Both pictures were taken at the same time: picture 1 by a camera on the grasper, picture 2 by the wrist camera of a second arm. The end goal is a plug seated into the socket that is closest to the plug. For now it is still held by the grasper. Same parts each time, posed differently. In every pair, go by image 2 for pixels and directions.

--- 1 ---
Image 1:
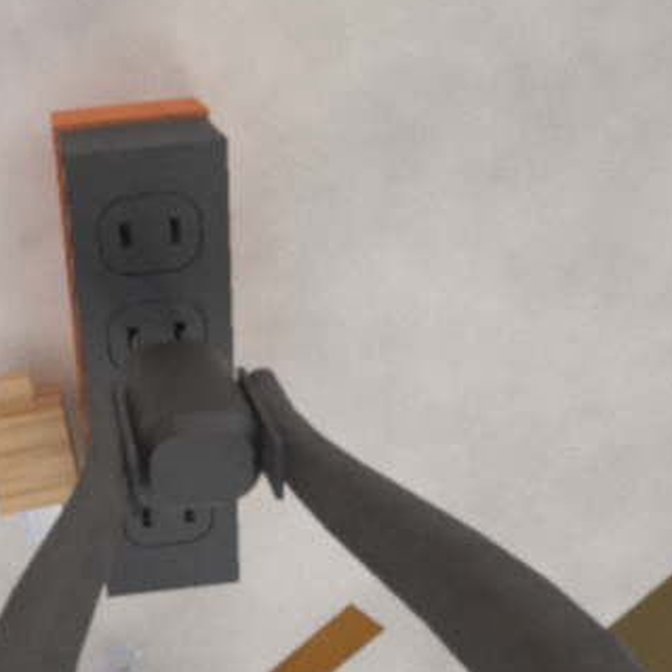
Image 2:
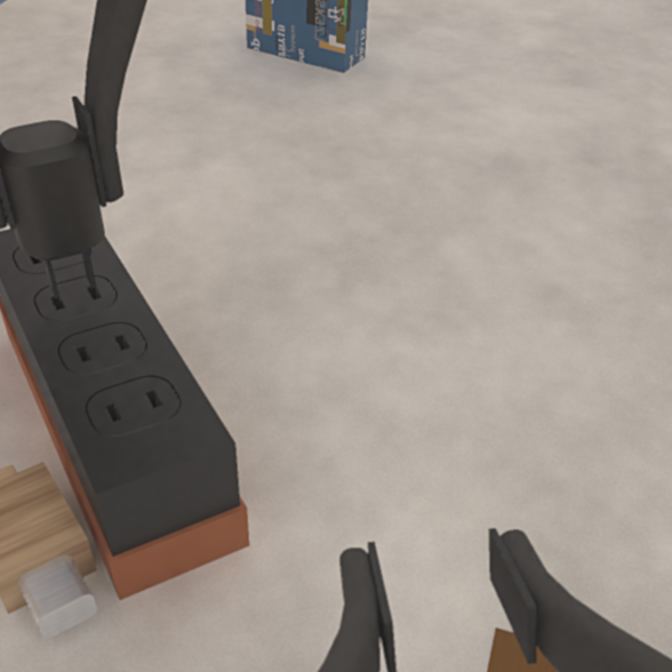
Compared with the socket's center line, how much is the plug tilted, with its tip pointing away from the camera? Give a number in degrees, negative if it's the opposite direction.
0.0
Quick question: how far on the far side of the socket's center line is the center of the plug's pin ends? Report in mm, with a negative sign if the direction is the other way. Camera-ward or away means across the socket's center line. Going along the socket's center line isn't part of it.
0
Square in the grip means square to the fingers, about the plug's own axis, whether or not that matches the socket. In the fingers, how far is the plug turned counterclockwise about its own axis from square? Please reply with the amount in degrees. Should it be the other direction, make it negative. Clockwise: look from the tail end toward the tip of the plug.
0.0
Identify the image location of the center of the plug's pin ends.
x=73, y=288
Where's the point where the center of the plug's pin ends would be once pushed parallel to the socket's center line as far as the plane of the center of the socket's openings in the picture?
x=75, y=297
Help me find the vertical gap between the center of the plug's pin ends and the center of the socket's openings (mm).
4

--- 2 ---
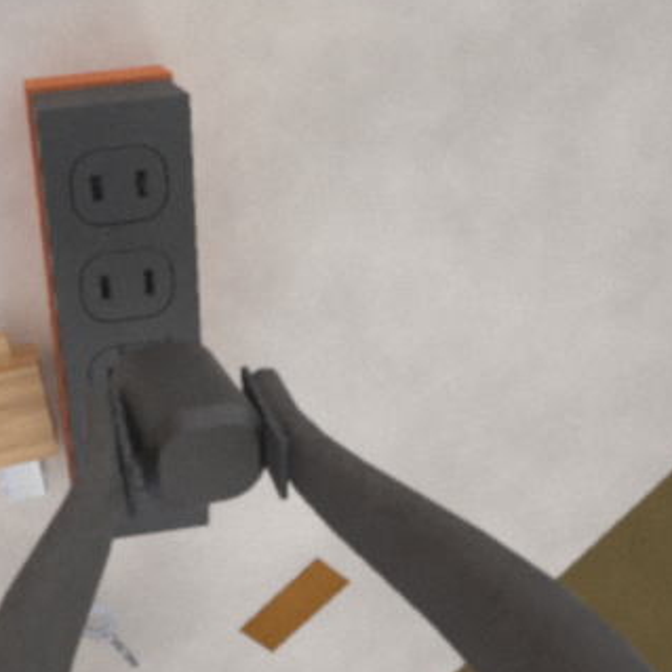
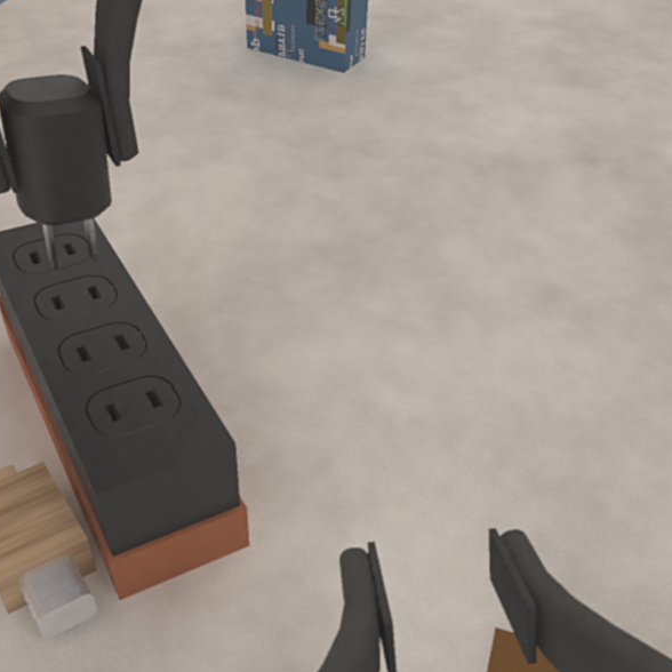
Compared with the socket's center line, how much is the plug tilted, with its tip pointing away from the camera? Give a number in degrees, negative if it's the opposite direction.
-1.9
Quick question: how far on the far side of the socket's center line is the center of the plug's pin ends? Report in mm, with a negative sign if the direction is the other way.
-10
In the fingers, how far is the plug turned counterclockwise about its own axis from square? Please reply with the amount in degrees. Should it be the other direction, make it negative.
0.1
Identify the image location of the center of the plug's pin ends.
x=73, y=261
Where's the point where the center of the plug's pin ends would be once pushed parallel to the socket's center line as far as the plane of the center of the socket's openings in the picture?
x=85, y=313
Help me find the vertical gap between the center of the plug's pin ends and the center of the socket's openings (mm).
21
